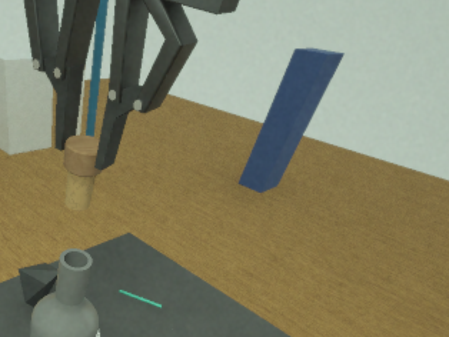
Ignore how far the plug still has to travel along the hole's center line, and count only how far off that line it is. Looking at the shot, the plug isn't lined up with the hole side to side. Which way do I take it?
Right
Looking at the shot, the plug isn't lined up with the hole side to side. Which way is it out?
Left
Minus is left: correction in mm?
5.8 mm
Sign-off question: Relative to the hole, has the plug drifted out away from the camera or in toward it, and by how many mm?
Out away from the camera, 7.8 mm
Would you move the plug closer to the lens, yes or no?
Yes
